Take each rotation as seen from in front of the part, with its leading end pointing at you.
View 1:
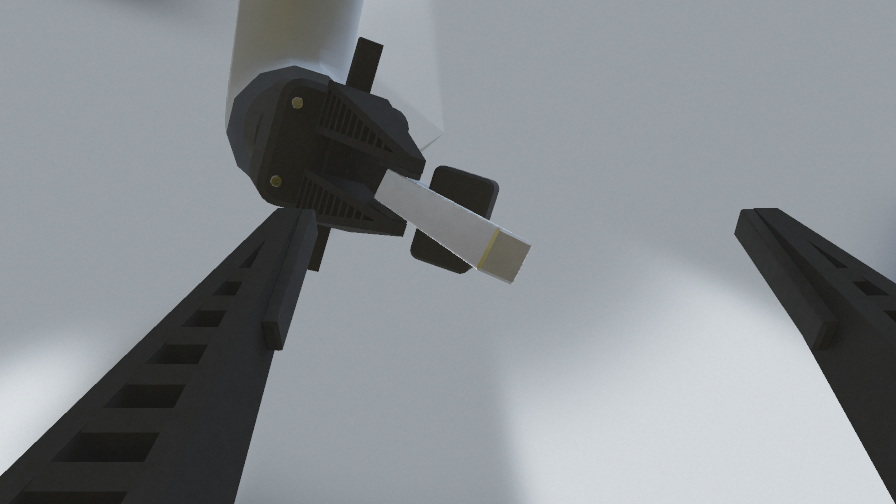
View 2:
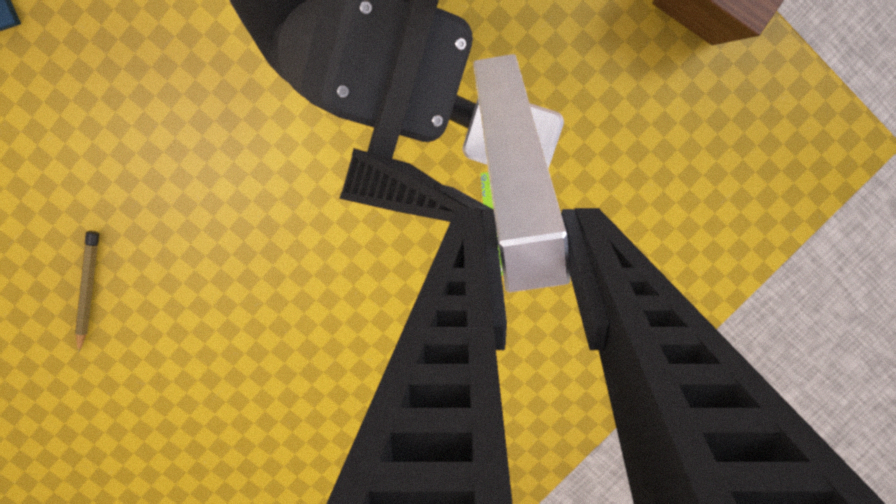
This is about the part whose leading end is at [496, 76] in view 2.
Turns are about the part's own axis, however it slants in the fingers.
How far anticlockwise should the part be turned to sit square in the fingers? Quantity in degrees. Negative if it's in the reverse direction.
9.5
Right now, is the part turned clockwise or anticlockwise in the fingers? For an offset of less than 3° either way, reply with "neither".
Clockwise
